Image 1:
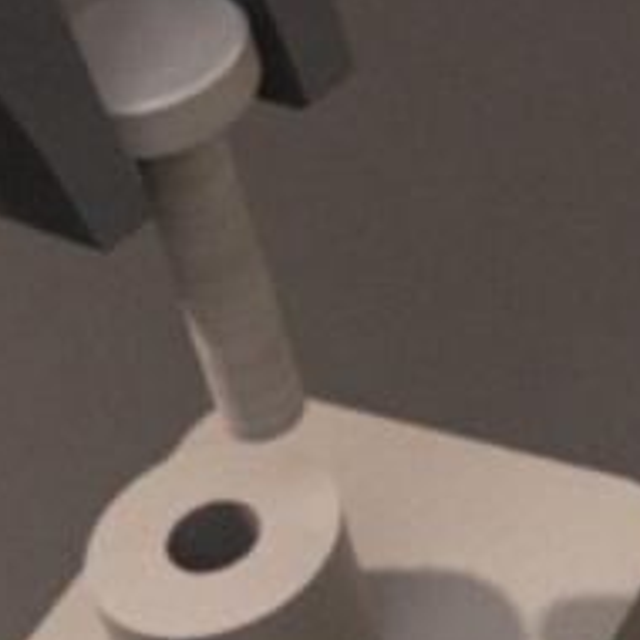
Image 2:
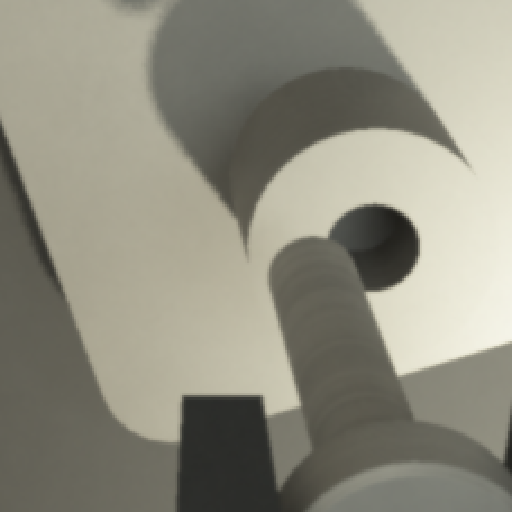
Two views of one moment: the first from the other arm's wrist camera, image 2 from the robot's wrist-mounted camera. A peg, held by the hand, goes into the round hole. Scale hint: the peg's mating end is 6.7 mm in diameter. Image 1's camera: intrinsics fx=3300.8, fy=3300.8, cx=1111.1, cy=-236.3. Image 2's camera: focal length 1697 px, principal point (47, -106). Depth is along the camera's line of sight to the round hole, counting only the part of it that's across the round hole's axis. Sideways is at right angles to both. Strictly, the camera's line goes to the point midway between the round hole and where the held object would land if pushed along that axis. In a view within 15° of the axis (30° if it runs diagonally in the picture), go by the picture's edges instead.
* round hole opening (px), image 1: (213, 536)
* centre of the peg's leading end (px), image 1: (264, 412)
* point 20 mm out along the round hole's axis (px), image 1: (154, 365)
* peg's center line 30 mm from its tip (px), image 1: (175, 137)
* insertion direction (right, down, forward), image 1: [0.07, 0.81, 0.59]
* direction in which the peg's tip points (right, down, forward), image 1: [0.07, 0.81, 0.59]
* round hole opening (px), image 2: (373, 248)
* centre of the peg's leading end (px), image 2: (312, 277)
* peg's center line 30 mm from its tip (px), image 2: (383, 494)
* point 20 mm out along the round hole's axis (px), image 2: (422, 363)
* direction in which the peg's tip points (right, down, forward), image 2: [0.01, -0.20, 0.98]
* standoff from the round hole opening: 10 mm
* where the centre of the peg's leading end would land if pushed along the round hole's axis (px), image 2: (294, 223)
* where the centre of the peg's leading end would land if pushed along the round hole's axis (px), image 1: (292, 498)

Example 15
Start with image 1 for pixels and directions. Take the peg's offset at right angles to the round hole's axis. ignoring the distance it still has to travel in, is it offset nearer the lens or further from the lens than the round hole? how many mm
further from the lens, 1 mm

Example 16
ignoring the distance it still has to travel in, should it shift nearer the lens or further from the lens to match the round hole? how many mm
nearer the lens, 1 mm

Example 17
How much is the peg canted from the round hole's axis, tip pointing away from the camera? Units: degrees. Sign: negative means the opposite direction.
0

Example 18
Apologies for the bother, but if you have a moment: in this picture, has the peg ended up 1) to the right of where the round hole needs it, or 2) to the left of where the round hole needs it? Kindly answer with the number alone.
1

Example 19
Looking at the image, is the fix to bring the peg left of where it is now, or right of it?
The fix is to bring it left.
